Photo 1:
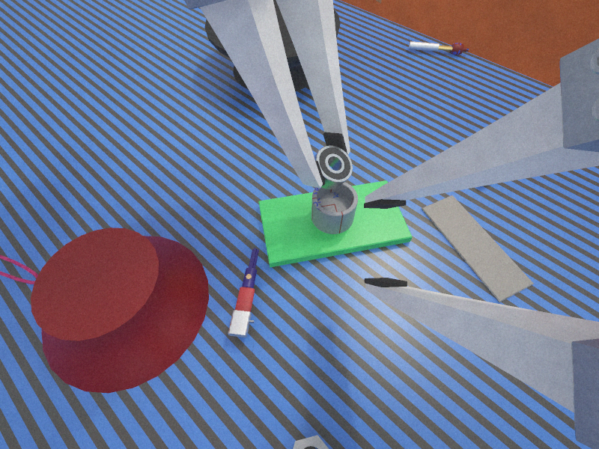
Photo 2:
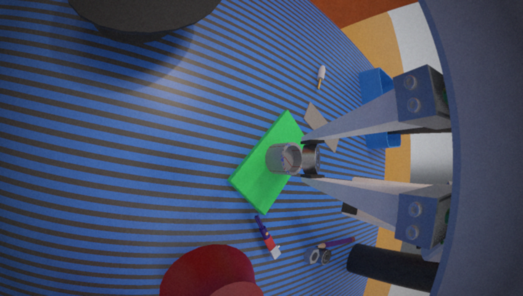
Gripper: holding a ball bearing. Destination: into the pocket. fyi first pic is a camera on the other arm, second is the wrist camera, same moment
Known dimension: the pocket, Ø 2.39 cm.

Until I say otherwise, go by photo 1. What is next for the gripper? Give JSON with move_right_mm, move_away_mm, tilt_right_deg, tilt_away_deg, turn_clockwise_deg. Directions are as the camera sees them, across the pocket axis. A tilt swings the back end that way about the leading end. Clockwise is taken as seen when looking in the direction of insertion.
{"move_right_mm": 6.8, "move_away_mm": -2.9, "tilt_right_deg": -23, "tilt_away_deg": 12, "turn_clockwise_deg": 0}

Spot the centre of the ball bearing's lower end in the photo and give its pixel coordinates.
(327, 171)

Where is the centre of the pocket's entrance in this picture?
(335, 196)

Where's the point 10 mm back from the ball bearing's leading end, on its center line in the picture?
(334, 163)

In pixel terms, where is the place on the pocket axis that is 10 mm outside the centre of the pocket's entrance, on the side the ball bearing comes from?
(336, 187)

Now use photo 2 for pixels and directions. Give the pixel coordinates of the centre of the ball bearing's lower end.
(305, 159)

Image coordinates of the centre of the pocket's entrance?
(293, 158)

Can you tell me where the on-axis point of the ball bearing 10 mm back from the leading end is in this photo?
(317, 159)

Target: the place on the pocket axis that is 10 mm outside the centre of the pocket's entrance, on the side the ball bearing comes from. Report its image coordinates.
(301, 158)

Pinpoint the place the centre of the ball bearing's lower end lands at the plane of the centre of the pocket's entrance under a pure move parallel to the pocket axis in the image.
(287, 159)

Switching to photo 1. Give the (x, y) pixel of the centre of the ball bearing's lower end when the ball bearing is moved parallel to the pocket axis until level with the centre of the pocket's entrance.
(325, 192)
